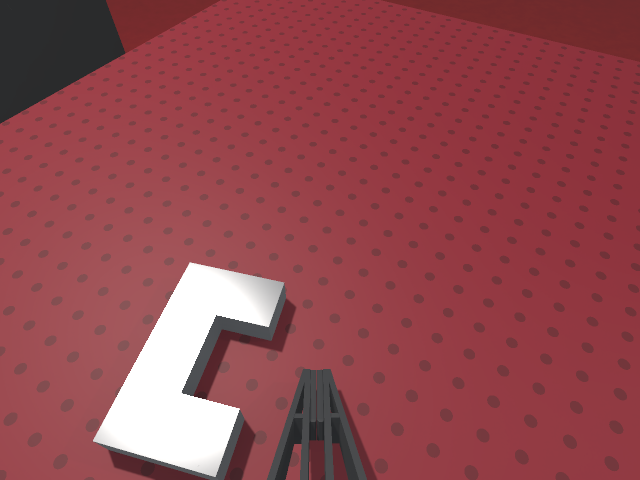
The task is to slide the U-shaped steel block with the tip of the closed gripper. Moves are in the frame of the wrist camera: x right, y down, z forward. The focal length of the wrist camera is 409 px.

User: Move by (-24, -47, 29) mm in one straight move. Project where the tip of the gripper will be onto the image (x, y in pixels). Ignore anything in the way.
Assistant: (262, 248)

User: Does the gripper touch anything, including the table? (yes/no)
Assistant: yes

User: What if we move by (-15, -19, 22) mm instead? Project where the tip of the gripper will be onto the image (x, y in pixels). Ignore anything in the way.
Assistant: (281, 316)

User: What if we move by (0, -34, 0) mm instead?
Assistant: (316, 284)

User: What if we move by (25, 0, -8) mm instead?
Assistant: (388, 386)
